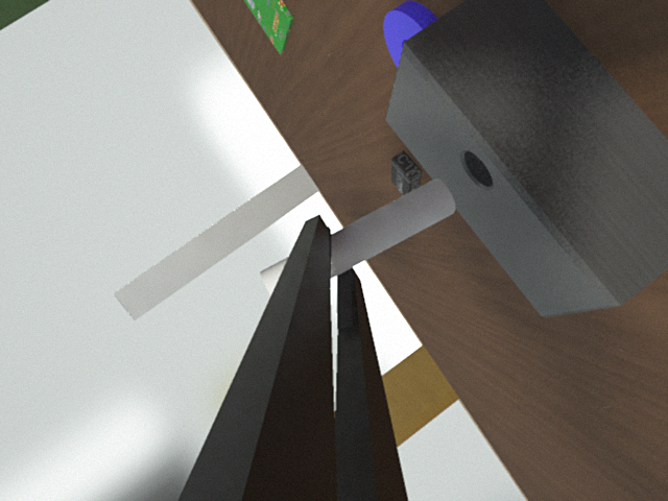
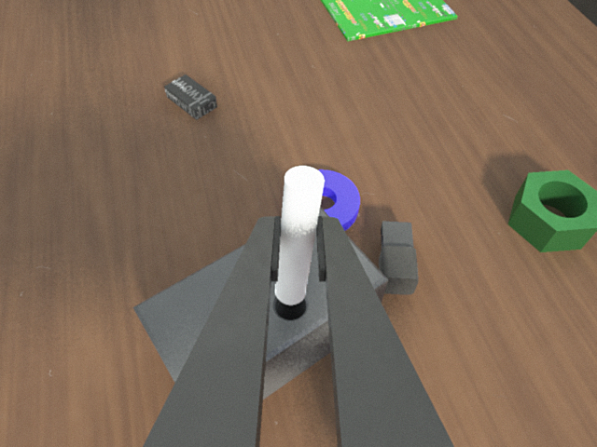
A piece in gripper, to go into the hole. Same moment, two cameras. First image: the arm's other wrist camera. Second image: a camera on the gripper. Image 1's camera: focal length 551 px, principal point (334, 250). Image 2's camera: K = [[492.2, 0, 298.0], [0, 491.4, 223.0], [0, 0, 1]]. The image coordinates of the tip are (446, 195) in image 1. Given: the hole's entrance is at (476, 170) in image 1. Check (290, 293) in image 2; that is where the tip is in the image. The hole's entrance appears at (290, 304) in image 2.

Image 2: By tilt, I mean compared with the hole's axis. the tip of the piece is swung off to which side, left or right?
left

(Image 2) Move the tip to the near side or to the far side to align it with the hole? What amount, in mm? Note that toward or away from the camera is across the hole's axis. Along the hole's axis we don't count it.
Far side, 1.2 mm

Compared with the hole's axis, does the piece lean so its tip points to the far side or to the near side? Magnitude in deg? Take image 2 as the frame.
Near side, 7 degrees

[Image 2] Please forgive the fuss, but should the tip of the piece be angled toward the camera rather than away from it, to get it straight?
No
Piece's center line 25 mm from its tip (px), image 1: (370, 235)
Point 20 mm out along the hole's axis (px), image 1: (422, 209)
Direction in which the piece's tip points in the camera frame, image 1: [0.88, -0.47, 0.04]
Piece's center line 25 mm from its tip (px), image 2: (295, 251)
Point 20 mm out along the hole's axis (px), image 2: (290, 280)
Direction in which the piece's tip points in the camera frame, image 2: [-0.08, 0.68, 0.73]
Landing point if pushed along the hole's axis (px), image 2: (290, 307)
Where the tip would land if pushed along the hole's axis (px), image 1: (478, 171)
